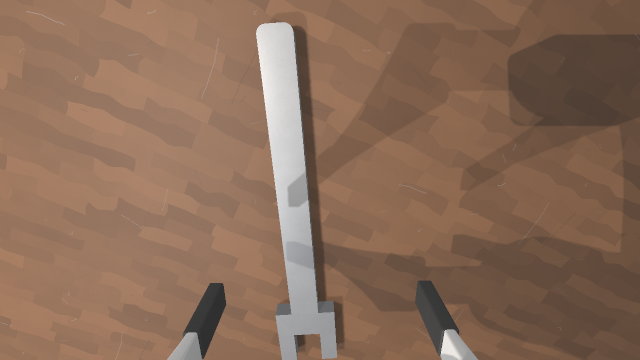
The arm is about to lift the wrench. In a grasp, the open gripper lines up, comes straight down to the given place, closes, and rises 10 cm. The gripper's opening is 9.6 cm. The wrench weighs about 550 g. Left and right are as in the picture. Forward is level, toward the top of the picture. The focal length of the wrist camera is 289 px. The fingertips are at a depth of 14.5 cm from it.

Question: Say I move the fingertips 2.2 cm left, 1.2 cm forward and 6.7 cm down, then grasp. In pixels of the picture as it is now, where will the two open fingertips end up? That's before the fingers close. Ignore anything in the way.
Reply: (221, 214) and (356, 213)

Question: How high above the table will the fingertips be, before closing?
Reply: 0.3 cm

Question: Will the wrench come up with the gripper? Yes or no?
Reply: Yes

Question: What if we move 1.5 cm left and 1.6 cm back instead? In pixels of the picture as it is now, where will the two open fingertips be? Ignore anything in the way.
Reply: (200, 318) and (384, 316)

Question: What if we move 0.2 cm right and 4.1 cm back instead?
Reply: (237, 354) and (412, 352)

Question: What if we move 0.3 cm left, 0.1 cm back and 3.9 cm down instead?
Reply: (238, 251) and (390, 249)

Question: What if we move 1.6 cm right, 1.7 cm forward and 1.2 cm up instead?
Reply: (250, 281) and (465, 278)

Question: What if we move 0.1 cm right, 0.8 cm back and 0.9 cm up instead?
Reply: (222, 321) and (421, 319)

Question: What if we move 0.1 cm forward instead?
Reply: (225, 291) and (417, 289)
